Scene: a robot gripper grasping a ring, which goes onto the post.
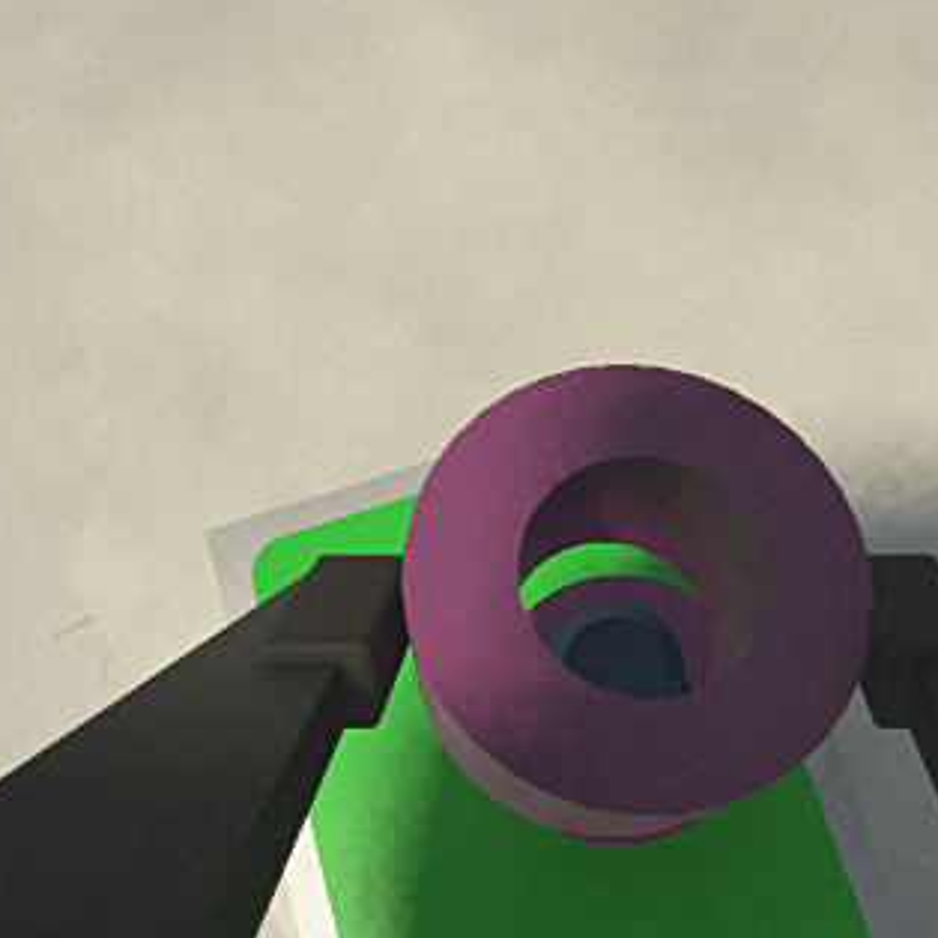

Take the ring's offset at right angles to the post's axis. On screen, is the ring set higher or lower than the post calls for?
higher
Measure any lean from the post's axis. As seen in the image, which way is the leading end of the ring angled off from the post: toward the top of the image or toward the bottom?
bottom
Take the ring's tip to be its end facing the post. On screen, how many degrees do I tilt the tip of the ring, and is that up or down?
4°, up
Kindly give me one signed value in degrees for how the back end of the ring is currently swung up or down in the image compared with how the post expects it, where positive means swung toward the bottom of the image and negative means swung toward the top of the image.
-4°
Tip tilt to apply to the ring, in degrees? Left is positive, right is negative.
-10°
